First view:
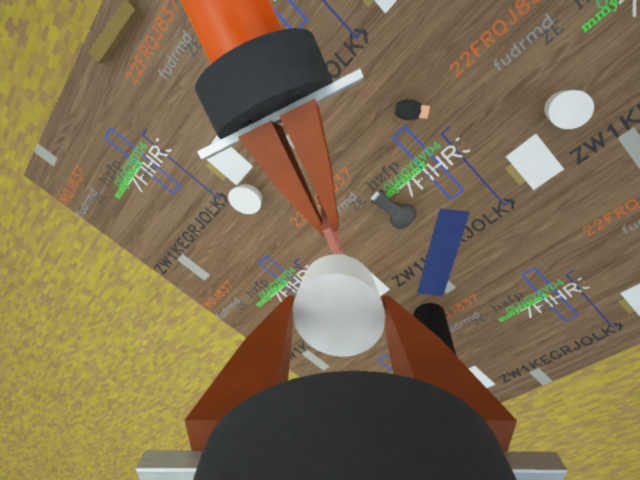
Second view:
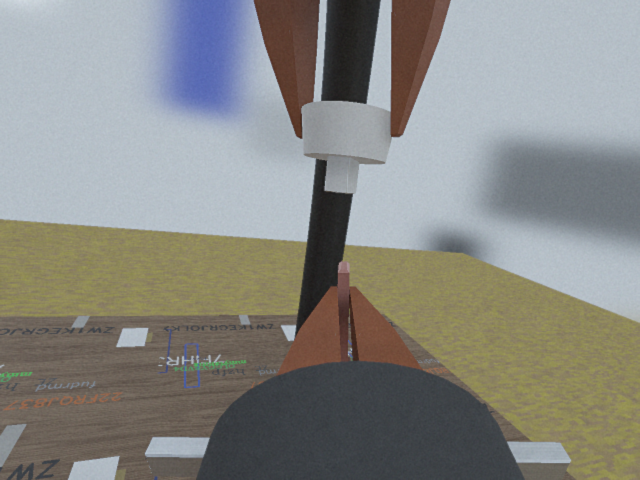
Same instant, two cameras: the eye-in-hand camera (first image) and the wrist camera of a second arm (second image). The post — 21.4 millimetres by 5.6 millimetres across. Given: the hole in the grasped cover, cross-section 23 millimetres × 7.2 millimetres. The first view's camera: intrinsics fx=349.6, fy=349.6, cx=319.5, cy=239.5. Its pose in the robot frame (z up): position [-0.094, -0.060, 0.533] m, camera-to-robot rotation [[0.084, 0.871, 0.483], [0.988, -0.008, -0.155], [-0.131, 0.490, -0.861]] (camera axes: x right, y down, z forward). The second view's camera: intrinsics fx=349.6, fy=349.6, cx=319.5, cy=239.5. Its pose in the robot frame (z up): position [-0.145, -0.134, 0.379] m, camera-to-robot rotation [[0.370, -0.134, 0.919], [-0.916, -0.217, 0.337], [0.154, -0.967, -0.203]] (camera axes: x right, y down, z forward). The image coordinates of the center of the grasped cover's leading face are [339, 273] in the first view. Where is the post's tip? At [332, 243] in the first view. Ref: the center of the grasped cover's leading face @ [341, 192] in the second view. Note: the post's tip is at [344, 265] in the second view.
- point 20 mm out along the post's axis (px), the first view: [334, 259]
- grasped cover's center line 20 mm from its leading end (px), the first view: [339, 296]
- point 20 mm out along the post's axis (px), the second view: [344, 225]
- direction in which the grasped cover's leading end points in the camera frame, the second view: [-0.10, 0.98, 0.16]
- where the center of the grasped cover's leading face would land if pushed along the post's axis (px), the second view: [339, 265]
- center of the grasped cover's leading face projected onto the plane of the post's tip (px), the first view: [335, 242]

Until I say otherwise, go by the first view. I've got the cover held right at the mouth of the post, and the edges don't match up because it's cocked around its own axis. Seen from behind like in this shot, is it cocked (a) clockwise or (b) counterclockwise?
a

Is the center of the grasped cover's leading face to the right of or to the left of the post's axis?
right

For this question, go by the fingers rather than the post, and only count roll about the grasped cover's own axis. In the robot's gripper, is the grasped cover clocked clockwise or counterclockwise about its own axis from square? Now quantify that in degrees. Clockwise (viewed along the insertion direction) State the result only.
10.4° counterclockwise

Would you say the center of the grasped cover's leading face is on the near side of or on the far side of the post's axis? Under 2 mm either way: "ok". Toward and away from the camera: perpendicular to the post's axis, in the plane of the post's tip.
ok

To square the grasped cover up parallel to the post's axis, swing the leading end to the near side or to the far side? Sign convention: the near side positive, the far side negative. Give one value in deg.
-1.2

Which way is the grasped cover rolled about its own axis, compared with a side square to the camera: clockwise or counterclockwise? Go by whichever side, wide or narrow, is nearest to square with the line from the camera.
counterclockwise

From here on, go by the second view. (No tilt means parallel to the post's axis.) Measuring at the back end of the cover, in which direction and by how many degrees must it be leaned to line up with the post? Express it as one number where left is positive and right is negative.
+5.2°
